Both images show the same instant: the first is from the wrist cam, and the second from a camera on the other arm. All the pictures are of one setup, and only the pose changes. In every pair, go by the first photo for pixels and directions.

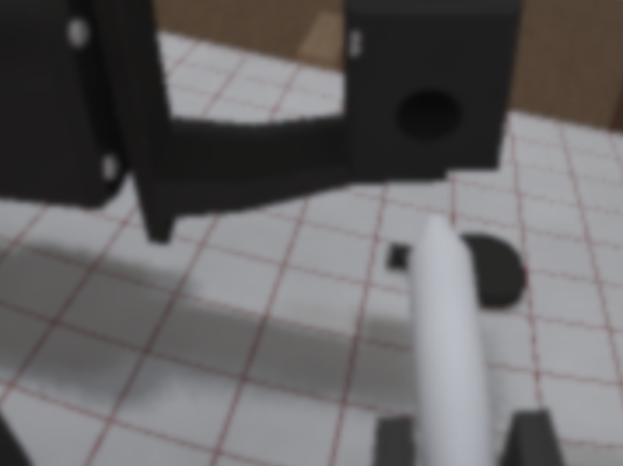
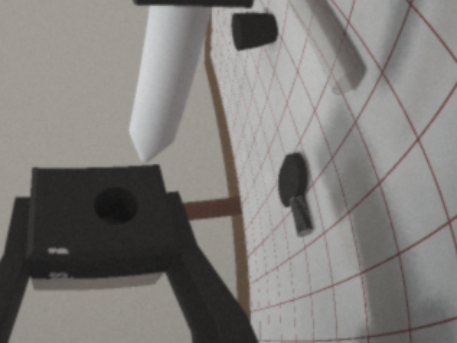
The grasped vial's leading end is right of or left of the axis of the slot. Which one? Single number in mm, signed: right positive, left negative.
-0.8

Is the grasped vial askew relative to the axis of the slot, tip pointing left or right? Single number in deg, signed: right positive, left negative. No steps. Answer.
0.0

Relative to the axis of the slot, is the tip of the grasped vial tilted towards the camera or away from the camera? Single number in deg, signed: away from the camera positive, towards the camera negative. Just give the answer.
0.0
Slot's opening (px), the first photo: (428, 116)

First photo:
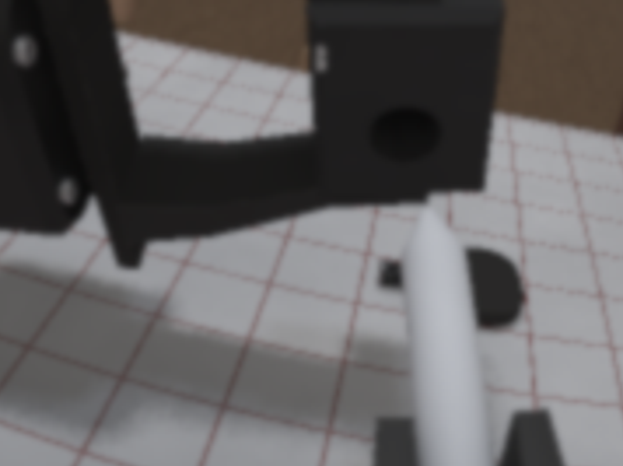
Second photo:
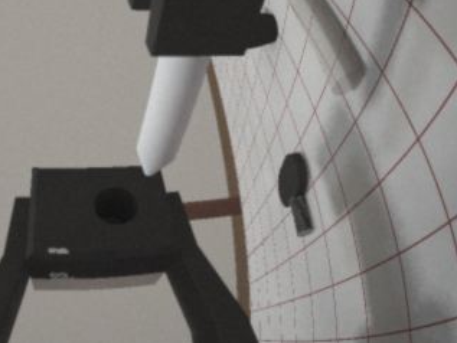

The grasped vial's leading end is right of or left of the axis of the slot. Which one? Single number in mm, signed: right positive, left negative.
3.0

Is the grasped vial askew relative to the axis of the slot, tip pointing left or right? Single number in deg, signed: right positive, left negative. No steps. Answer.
-1.0

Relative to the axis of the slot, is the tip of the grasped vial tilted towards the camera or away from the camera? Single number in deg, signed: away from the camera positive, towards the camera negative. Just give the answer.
-1.8
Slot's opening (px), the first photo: (405, 135)

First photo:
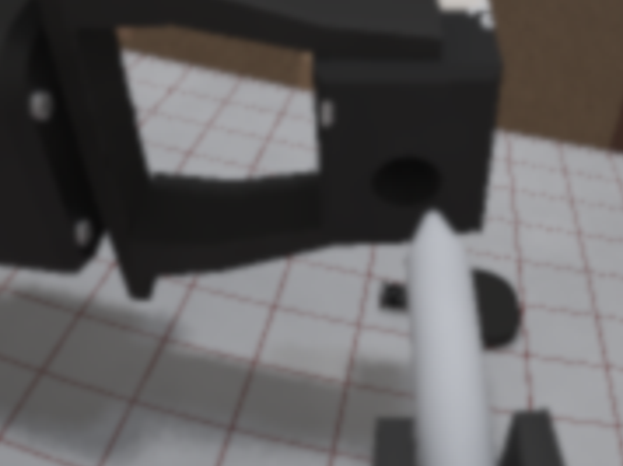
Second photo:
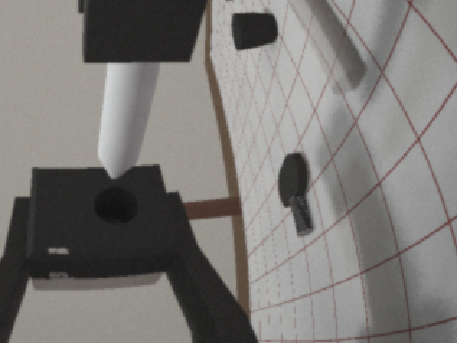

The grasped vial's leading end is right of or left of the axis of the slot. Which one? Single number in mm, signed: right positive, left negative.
4.2

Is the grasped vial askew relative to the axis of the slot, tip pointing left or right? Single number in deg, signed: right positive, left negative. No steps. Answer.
-0.3

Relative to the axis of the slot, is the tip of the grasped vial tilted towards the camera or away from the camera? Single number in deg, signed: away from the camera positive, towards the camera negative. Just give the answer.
-0.1
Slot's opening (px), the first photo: (406, 182)
